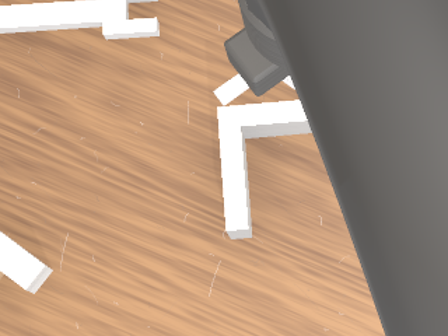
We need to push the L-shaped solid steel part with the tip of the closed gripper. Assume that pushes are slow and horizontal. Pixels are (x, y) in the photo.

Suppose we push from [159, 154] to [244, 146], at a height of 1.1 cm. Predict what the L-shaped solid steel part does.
It slides along with almost no turn.
